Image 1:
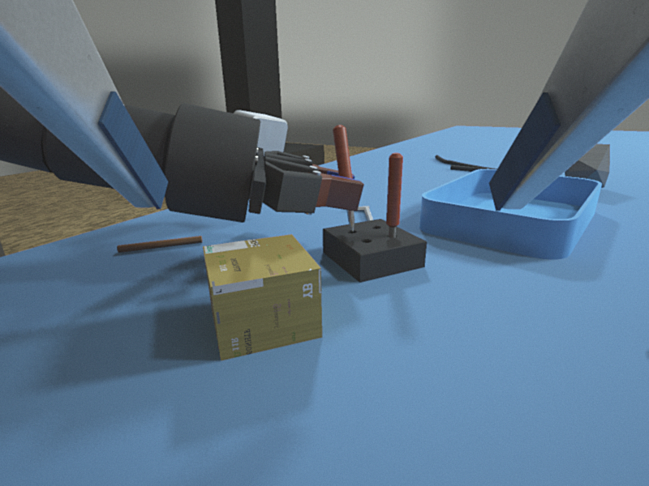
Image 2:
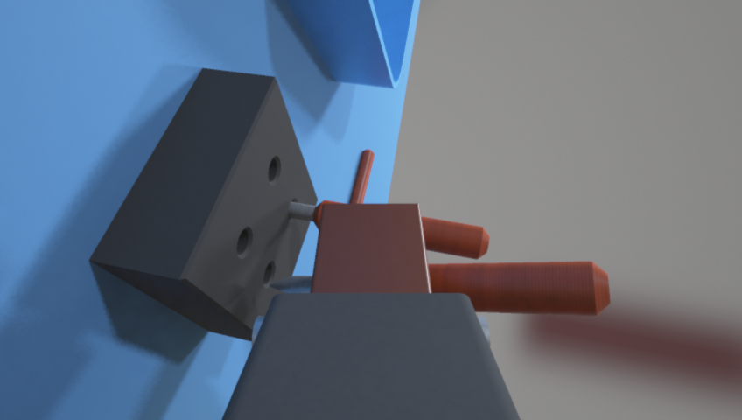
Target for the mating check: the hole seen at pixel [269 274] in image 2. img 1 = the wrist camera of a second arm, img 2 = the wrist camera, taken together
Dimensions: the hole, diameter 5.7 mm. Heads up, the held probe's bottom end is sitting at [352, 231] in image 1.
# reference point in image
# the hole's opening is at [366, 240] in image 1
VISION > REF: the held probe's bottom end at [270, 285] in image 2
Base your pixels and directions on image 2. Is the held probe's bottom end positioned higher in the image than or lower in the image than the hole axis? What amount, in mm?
2.5 mm lower
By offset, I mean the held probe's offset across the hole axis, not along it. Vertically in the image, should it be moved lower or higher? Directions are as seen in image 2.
Higher
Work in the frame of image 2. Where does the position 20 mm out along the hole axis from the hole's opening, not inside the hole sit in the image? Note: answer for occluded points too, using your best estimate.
[344, 289]
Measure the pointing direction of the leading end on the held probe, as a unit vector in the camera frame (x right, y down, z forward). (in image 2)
[-0.88, 0.08, 0.46]
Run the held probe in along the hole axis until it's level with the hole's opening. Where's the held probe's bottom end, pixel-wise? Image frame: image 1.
[352, 237]
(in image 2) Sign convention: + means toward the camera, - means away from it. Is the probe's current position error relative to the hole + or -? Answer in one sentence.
The error is +.
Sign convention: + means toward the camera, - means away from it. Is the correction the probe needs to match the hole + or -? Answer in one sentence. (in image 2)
The correction is -.
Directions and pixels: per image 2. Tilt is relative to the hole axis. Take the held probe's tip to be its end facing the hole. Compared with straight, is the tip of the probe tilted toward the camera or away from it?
The tip is tilted 21° away from the camera.
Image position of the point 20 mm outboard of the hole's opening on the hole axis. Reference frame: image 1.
[367, 210]
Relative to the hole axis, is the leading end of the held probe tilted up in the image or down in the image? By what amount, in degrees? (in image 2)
9° down
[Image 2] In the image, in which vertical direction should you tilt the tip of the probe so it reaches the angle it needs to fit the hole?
Up
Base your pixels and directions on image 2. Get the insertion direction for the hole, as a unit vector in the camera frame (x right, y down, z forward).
[-0.97, -0.17, 0.17]
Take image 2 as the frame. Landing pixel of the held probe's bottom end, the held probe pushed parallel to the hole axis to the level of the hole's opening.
[252, 281]
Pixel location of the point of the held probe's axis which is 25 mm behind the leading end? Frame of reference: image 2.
[364, 286]
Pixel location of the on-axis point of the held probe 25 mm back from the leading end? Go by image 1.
[347, 192]
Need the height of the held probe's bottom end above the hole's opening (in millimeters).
4.7
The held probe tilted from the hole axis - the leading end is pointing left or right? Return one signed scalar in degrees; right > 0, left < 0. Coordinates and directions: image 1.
9
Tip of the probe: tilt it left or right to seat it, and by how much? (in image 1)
Left by 9°
